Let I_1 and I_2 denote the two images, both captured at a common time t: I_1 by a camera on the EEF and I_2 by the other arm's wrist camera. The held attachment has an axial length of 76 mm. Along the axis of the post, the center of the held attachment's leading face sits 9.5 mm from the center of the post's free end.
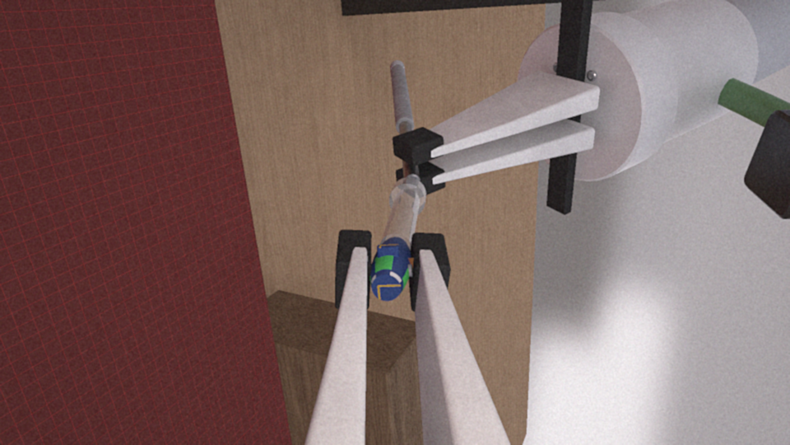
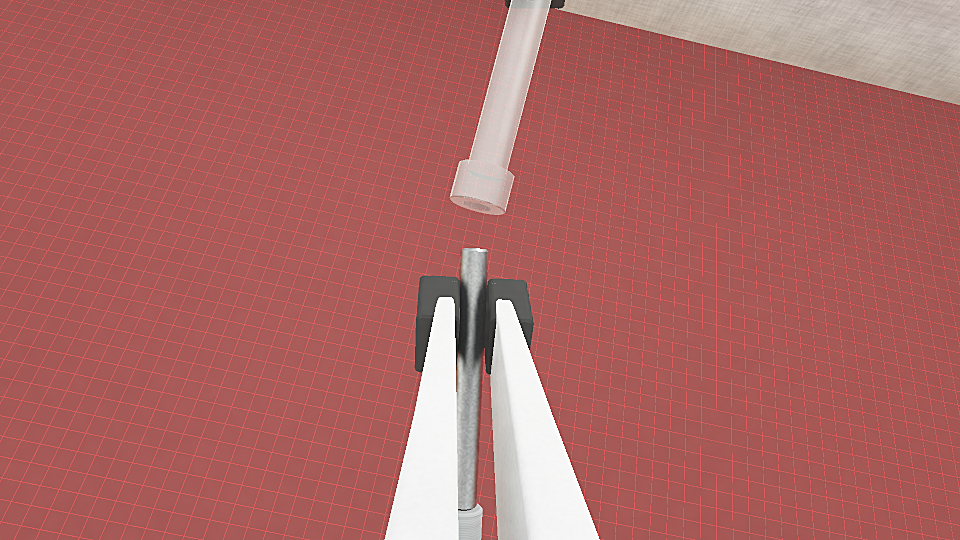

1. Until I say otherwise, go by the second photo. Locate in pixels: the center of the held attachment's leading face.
[477, 206]
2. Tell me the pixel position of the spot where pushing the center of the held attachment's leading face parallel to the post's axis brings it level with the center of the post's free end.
[475, 248]
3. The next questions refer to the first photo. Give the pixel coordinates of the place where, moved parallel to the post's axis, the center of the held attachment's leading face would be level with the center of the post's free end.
[407, 182]
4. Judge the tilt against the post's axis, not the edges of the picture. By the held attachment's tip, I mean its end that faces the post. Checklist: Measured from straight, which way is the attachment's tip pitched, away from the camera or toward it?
The tip is pitched 13° away from the camera.
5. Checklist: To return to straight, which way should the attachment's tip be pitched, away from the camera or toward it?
The tip should be pitched 13° toward the camera.
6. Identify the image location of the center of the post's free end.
[412, 182]
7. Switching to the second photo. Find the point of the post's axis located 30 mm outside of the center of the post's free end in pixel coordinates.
[481, 112]
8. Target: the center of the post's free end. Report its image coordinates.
[474, 248]
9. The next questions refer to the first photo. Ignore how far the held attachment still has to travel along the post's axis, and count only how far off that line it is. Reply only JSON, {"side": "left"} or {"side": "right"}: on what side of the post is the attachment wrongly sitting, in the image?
{"side": "left"}
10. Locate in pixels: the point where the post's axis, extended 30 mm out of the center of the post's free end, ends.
[417, 223]
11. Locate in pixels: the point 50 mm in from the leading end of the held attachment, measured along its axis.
[396, 245]
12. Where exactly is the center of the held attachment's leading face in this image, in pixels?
[408, 194]
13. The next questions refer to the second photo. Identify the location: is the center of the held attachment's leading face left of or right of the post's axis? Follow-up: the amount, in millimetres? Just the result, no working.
0 mm
